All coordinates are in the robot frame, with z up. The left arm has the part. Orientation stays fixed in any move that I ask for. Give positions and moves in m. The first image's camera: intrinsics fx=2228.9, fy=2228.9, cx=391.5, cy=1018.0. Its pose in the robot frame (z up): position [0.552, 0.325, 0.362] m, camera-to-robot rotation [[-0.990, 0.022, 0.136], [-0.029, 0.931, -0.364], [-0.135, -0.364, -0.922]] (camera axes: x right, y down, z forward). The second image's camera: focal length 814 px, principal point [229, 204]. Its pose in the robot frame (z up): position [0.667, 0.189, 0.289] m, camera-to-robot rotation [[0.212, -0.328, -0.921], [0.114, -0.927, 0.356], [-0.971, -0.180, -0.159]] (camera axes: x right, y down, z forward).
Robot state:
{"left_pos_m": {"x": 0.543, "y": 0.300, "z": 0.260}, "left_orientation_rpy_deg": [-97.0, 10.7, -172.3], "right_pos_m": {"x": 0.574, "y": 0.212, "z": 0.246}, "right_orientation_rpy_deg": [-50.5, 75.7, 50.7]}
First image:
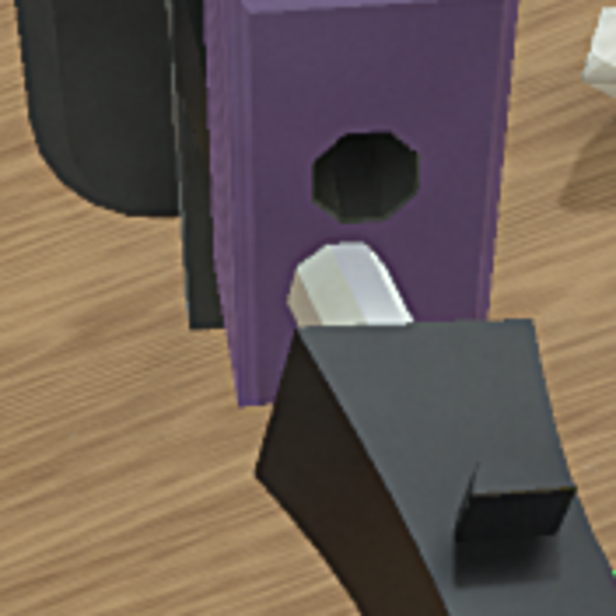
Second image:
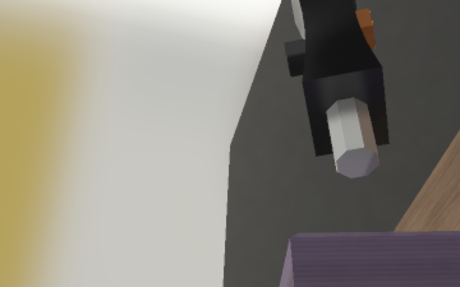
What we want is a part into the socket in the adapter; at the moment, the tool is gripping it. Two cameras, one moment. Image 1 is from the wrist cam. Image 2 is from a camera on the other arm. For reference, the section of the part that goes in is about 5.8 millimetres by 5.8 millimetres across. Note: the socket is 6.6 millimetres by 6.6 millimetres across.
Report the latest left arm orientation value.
[-97.0, 10.7, -172.3]
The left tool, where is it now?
{"x": 0.543, "y": 0.300, "z": 0.260}
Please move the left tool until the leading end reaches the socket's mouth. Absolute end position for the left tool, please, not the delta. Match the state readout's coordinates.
{"x": 0.542, "y": 0.288, "z": 0.255}
